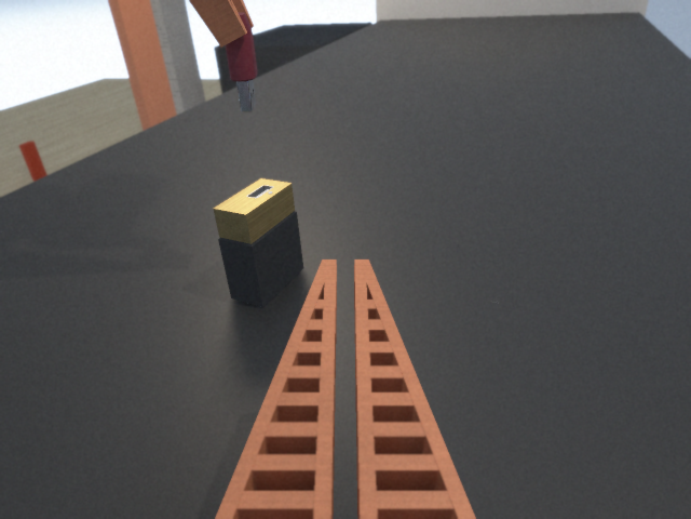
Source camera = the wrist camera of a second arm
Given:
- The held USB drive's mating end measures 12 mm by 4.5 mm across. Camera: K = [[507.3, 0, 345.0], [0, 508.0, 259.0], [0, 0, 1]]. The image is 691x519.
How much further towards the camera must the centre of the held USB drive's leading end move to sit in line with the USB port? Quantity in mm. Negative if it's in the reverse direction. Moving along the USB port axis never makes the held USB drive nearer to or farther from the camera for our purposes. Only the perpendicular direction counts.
-1.3
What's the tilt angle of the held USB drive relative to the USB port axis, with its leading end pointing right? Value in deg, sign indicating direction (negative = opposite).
-1
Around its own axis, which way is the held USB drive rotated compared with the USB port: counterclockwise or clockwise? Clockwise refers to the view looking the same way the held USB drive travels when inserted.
Counterclockwise
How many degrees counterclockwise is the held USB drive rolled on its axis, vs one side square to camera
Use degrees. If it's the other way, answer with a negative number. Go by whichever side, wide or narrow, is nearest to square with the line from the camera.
-10
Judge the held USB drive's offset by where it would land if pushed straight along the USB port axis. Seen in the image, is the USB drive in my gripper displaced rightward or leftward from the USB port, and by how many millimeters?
Rightward, 0.9 mm
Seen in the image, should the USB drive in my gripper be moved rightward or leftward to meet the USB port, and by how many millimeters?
Leftward, 0.9 mm
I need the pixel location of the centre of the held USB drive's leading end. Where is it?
(248, 107)
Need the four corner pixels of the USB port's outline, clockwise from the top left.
(246, 196), (263, 185), (273, 186), (256, 198)
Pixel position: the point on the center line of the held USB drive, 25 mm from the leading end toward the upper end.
(239, 41)
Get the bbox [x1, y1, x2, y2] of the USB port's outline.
[246, 185, 273, 198]
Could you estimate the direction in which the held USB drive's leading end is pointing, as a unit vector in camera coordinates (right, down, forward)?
[0.04, 0.84, 0.54]
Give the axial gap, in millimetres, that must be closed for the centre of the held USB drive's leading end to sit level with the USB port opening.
37.3 mm
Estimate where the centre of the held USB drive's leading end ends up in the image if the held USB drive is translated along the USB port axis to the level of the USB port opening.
(262, 192)
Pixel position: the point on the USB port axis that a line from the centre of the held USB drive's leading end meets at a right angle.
(246, 107)
